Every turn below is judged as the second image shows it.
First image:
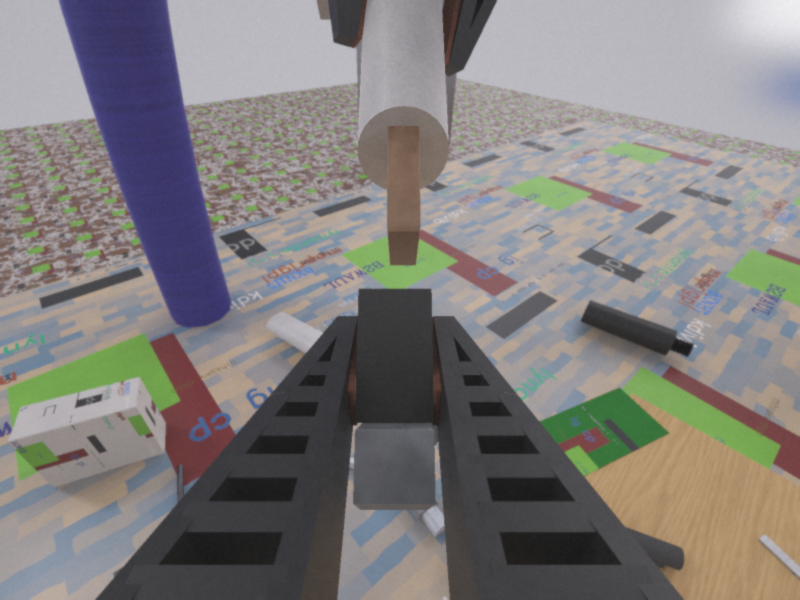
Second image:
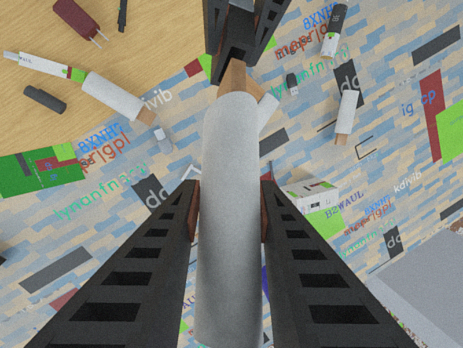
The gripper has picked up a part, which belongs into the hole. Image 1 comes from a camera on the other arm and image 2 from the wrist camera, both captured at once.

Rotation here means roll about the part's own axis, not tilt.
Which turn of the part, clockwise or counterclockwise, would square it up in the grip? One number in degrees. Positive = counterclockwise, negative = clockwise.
20
